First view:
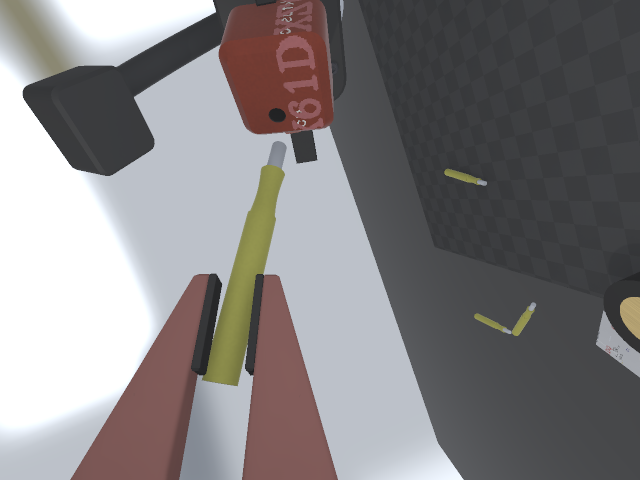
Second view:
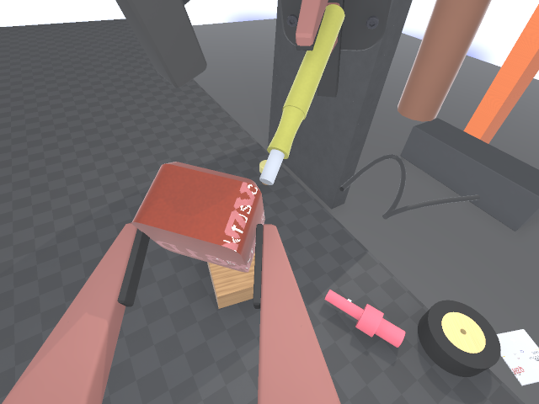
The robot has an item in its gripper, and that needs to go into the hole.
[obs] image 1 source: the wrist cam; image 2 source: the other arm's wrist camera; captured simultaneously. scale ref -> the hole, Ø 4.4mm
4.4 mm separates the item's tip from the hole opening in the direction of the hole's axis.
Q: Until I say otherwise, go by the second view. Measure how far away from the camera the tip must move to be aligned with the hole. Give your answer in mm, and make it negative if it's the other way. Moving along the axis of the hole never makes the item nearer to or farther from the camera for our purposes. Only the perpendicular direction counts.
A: 2
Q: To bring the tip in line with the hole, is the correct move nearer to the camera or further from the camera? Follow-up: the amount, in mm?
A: Further, 2 mm
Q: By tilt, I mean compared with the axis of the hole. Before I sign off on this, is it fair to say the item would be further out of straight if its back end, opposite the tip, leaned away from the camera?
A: No
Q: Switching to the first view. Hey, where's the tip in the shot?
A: [279, 146]
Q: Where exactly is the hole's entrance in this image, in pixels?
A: [277, 115]
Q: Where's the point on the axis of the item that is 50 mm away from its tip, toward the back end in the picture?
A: [236, 318]
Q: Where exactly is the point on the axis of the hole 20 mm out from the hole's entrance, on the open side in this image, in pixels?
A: [271, 169]
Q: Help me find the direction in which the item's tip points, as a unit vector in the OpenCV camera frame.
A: [0.15, -0.89, 0.43]
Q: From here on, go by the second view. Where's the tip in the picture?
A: [266, 181]
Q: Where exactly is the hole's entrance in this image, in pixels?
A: [238, 190]
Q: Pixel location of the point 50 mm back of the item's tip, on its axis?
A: [321, 45]
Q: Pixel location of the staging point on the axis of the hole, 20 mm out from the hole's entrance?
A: [258, 135]
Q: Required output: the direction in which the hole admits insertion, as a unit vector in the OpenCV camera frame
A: [-0.28, 0.87, -0.40]
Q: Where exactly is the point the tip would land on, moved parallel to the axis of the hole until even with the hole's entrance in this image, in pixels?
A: [261, 195]
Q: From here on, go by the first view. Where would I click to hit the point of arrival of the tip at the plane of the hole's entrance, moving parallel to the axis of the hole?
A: [280, 135]
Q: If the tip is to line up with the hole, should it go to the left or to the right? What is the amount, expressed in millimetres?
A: Left, 2 mm
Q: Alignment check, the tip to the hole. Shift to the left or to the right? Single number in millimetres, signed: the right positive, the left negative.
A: -2
